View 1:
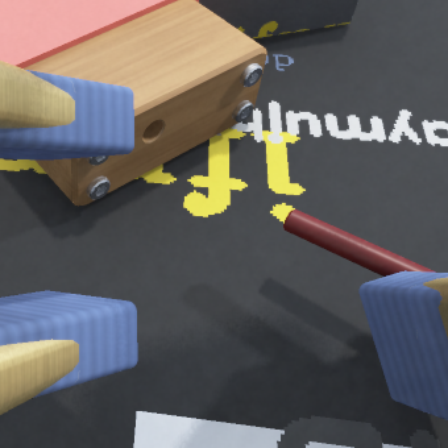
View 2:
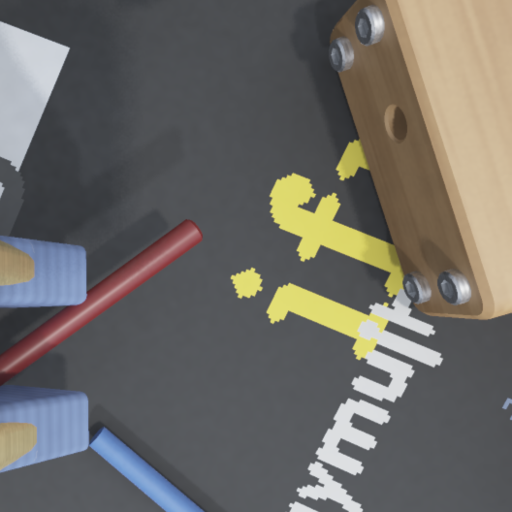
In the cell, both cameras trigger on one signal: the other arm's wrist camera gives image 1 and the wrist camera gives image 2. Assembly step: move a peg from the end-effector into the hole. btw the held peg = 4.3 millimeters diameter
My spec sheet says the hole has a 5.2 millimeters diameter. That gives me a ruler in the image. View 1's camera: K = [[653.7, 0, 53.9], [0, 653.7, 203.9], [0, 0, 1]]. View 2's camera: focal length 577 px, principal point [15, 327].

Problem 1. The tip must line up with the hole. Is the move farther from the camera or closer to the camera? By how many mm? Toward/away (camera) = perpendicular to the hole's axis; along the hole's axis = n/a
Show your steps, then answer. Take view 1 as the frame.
View 1: tip at [287, 218], hole at [153, 131]
View 2: tip at [196, 228], hole at [395, 124]
Let g be the gap along the axis, d the offset away from view 1's camera, and s the offset downward in view 1
s ≈ -4.4 mm
In view 1 it looks 28.7 mm out along the axis: 0.84 g + 0.54 d + 0.01 s = 28.7
In view 2 it looks 5.2 mm across the axis (down is positive): 0.67 d - 0.74 s = 5.2
Solving: g = 32.4 mm, d = 2.9 mm
Final answer: closer, 2.9 mm
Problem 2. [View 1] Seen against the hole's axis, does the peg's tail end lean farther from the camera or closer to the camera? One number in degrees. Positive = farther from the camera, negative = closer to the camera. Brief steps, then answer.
If it were straight, the peg would be seen about 71° from end-on
It's seen about 79° from end-on
Its tail end leans 79 - 71 = 8° farther from the camera, so its tip points closer to the camera
Final answer: 8
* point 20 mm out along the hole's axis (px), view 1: [219, 190]
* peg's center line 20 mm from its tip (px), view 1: [399, 270]
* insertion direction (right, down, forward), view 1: [-0.54, -0.63, 0.56]
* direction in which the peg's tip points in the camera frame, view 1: [-0.77, -0.42, 0.48]
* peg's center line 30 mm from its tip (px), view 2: [45, 337]
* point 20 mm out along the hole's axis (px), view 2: [262, 170]
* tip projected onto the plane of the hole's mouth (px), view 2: [406, 156]
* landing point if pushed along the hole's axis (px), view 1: [173, 120]
